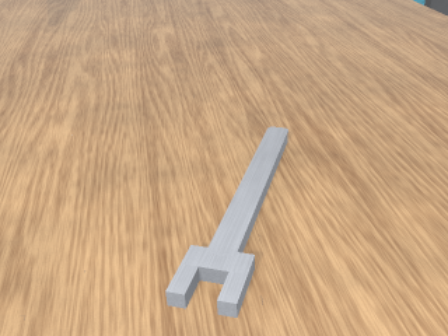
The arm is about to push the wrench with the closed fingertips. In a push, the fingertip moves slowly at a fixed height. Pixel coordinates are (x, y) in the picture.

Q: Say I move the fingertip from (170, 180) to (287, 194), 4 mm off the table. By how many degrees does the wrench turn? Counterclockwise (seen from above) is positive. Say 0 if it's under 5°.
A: -20
